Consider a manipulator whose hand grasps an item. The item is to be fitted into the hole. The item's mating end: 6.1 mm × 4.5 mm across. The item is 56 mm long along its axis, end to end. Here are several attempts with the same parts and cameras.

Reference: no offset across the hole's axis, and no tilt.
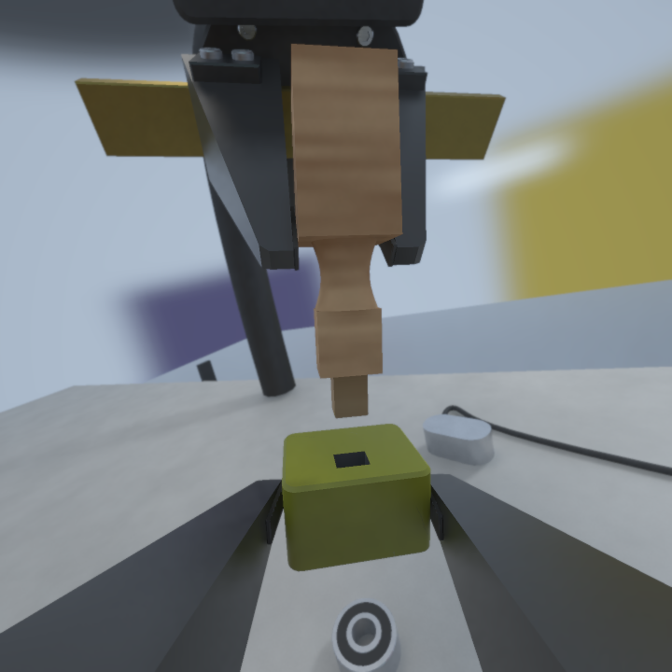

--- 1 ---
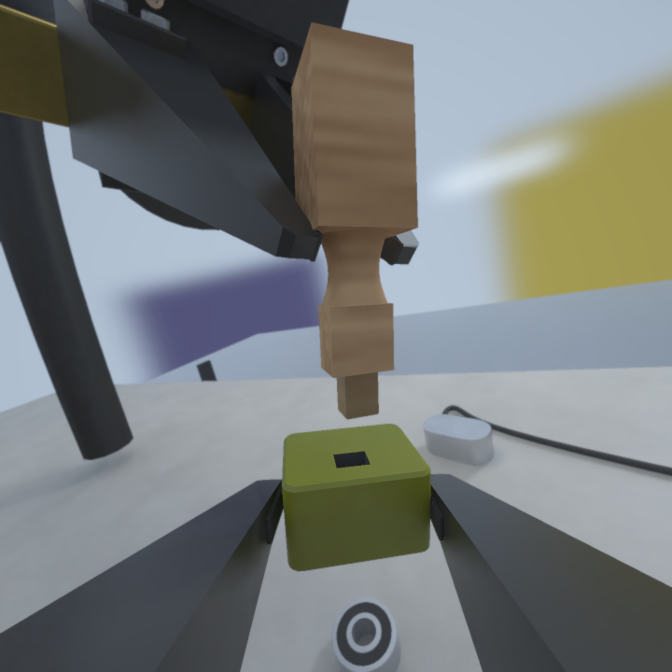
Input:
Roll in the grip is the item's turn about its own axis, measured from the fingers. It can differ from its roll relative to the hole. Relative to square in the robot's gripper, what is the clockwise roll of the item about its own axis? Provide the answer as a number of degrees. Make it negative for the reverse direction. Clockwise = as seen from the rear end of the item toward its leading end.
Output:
19.4
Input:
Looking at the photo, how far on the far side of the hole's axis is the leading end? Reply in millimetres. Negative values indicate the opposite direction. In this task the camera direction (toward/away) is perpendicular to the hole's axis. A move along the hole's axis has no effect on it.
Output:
-2.0
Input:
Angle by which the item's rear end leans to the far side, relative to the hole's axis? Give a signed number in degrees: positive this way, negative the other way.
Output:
1.0
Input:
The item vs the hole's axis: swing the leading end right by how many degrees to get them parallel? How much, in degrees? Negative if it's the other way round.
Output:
-0.1
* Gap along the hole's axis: 10.4 mm

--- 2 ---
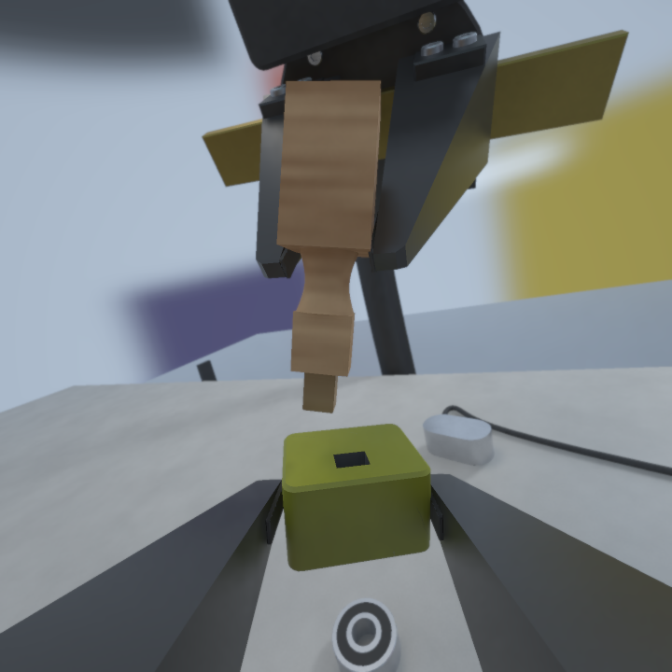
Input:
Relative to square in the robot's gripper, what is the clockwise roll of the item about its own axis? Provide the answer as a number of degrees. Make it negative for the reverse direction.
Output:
-10.3
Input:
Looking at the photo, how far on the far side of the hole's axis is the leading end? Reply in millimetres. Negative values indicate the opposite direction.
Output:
5.1
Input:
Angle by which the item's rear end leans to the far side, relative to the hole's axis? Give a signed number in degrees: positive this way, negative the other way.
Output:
0.4
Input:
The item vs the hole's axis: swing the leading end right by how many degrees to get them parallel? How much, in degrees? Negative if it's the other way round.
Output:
6.1
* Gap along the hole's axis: 8.7 mm

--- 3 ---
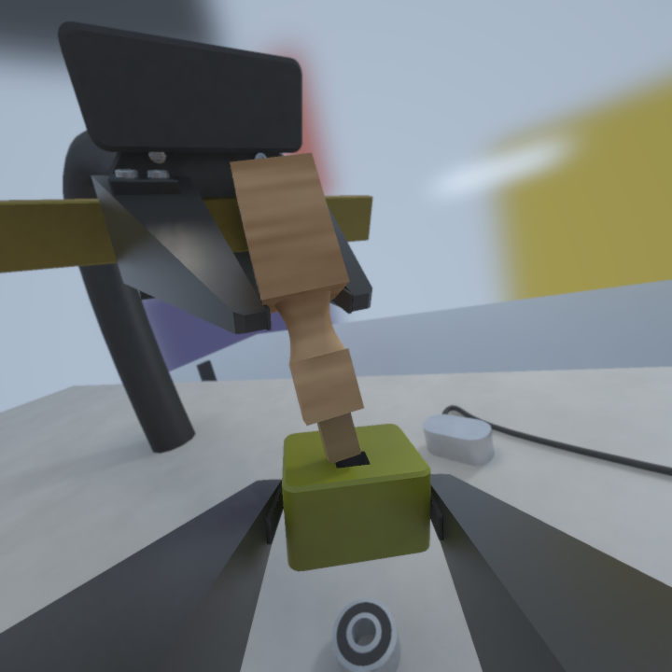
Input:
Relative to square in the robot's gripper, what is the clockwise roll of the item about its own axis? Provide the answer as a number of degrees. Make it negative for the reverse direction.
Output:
13.4
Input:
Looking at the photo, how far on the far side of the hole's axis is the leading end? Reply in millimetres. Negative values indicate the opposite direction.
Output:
-0.7
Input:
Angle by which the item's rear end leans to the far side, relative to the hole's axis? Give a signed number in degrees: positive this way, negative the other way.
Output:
12.5
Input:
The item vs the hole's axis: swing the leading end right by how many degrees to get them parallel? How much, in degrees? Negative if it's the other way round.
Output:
-12.6
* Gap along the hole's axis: 1.2 mm

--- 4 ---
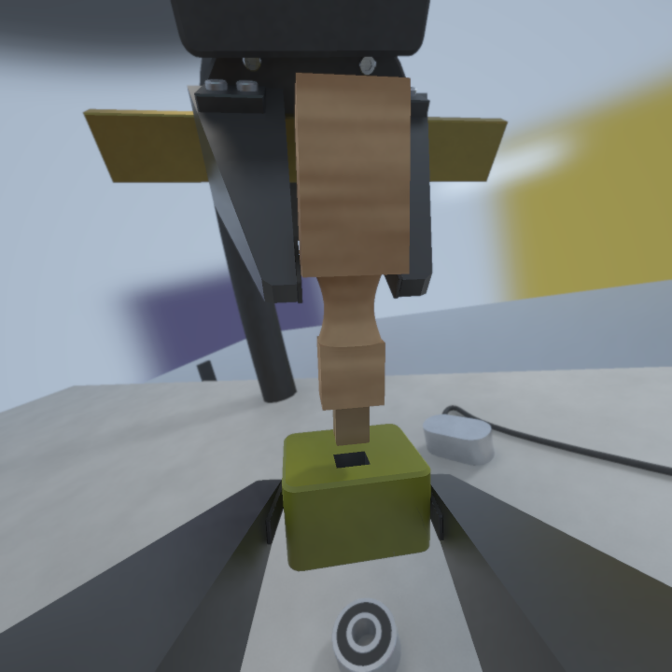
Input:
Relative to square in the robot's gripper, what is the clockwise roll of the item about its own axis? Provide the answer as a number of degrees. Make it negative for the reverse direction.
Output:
0.0
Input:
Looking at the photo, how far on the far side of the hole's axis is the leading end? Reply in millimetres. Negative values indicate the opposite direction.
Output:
0.1
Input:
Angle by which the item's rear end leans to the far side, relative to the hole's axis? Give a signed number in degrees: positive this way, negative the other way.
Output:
-4.6
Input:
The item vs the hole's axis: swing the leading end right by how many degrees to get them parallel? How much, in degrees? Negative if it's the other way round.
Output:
1.0
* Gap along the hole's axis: 4.4 mm

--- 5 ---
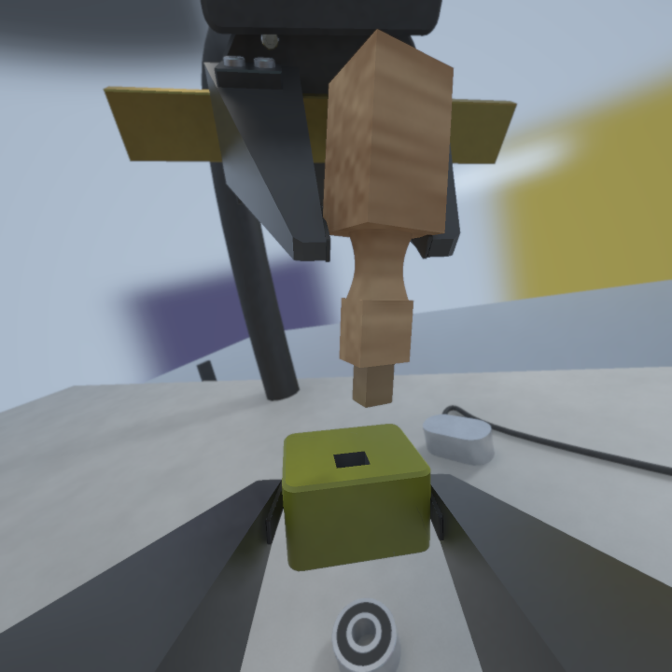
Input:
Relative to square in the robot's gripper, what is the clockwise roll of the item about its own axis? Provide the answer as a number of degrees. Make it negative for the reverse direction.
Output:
-20.8
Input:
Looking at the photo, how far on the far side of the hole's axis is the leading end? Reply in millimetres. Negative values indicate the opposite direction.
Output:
1.7
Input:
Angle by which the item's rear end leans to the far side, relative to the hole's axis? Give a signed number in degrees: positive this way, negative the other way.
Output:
0.9
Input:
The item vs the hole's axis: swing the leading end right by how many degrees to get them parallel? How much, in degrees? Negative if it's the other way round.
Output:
4.0
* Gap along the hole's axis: 10.9 mm
